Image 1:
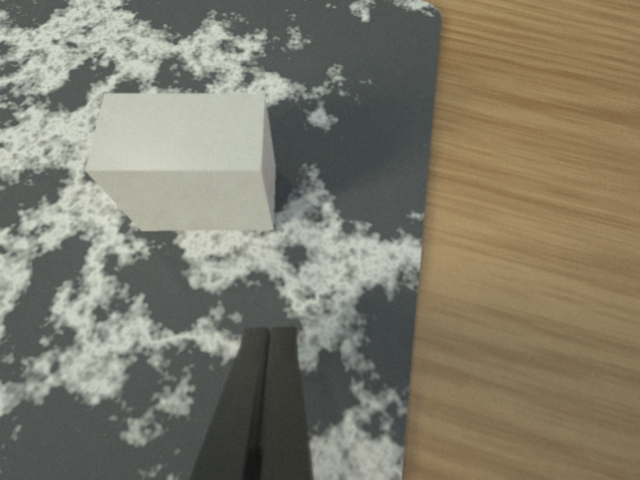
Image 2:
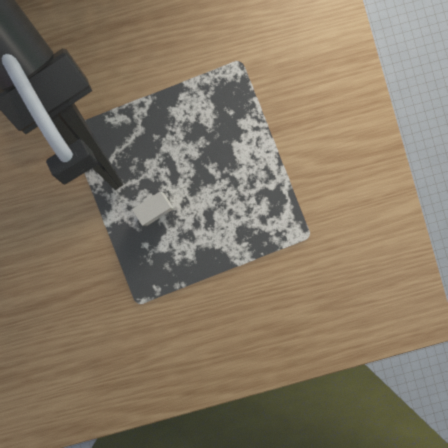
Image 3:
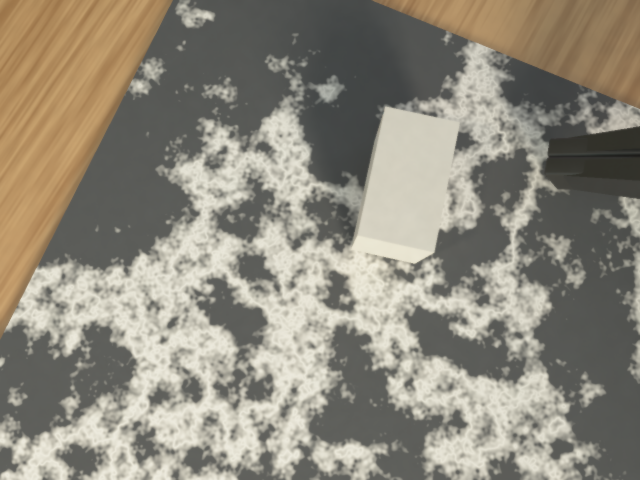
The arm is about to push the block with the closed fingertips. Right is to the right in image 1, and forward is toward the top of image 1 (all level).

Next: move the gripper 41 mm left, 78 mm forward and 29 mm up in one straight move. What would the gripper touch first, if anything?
The block

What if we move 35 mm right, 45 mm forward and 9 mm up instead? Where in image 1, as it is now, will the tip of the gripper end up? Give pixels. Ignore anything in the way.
(399, 185)

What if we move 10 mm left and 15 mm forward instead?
(238, 294)
